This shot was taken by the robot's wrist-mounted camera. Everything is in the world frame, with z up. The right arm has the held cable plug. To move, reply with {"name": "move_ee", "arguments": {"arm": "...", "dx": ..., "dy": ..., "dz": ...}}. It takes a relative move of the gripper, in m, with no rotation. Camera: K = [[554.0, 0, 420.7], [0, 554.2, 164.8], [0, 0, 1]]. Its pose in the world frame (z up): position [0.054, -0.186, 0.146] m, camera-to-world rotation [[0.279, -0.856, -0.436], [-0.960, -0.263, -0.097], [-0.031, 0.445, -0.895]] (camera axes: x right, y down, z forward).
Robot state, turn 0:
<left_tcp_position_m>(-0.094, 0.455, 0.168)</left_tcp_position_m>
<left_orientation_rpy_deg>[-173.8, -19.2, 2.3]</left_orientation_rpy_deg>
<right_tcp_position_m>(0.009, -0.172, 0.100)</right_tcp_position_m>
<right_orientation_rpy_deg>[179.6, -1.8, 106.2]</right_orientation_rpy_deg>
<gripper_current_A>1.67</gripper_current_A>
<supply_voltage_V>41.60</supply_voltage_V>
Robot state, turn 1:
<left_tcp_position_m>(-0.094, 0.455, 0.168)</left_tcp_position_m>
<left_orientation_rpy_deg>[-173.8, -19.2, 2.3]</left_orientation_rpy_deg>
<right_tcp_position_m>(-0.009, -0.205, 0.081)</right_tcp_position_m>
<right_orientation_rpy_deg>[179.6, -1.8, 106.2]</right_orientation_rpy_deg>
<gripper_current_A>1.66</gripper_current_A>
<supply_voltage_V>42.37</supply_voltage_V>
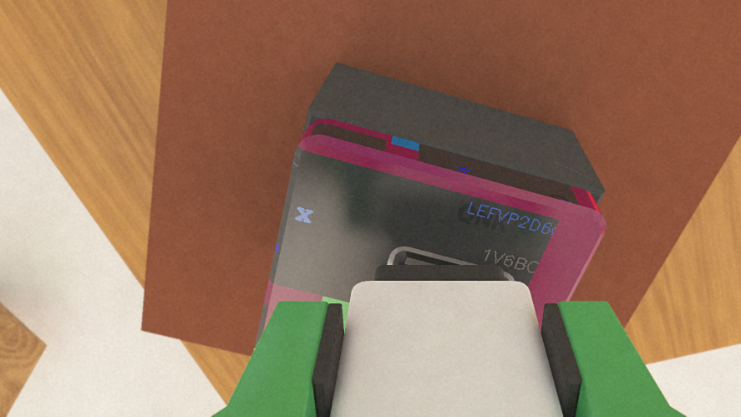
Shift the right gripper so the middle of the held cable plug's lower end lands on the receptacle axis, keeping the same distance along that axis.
{"name": "move_ee", "arguments": {"arm": "right", "dx": -0.004, "dy": -0.004, "dz": 0.000}}
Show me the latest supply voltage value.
42.37 V
